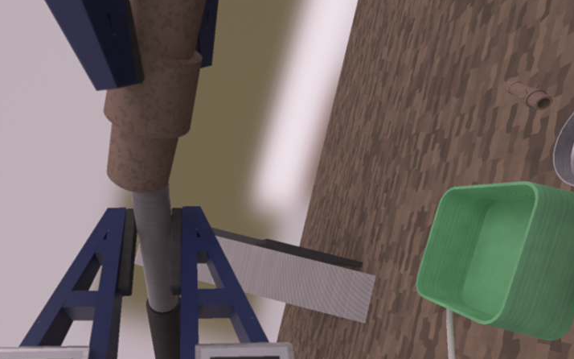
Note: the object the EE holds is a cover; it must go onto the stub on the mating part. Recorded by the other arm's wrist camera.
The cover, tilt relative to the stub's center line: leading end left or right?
left
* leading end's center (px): (138, 176)
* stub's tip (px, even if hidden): (149, 182)
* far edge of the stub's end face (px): (147, 173)
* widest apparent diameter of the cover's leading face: 63 px
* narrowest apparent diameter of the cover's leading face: 33 px
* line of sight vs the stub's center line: 55°
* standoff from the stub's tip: 0.23 cm
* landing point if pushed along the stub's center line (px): (139, 185)
